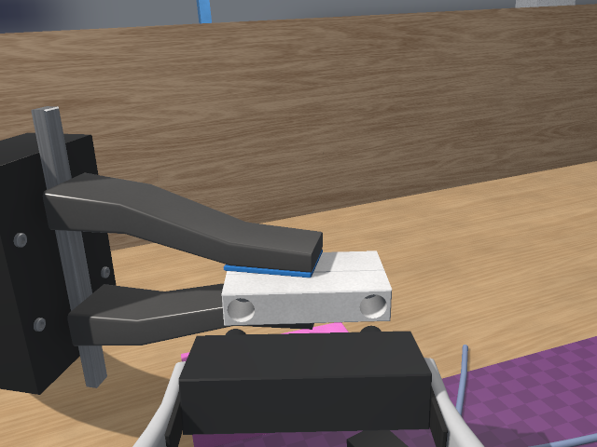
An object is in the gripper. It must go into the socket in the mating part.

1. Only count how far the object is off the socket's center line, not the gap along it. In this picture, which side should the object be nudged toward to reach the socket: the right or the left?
It should be nudged toward the right.

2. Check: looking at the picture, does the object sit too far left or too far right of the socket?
Too far left

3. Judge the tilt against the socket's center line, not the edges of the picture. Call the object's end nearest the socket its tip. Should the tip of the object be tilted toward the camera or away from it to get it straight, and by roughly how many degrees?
Toward the camera, 8°

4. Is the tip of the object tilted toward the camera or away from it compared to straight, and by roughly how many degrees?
Away from the camera, 8°

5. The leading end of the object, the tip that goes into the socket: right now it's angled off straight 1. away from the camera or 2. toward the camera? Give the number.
1

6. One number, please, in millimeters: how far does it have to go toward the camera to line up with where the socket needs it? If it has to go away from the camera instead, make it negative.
+7.3 mm

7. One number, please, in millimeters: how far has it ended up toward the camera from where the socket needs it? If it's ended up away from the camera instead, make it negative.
-7.3 mm

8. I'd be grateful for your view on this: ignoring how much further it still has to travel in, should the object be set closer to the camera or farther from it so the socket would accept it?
closer
